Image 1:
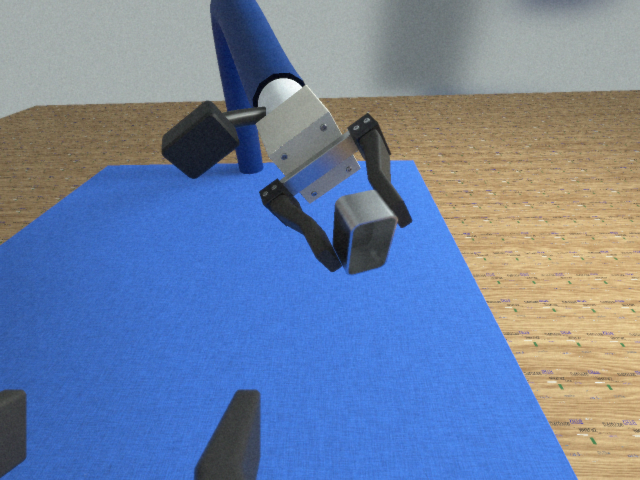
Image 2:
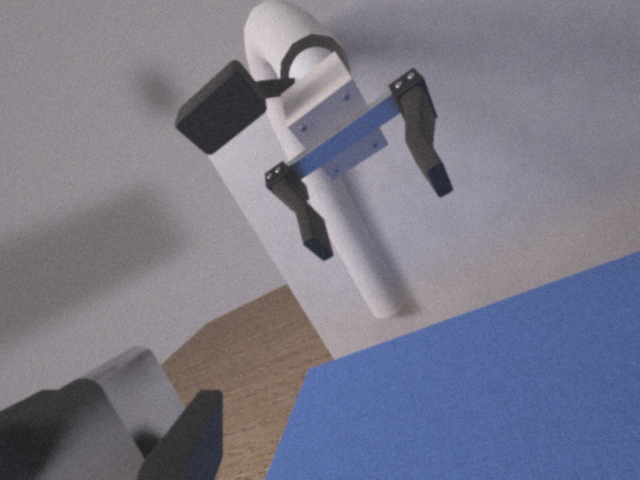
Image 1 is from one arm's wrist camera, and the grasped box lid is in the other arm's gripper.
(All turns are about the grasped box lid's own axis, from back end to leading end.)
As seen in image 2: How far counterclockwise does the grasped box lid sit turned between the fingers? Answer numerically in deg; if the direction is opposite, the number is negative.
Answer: 30.5
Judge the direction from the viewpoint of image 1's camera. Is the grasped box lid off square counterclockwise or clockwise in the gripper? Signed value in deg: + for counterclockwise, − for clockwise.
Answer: -30.5
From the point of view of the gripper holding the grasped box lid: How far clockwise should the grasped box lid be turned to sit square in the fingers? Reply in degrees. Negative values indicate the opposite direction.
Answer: 30.5
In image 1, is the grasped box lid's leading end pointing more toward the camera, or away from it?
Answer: toward
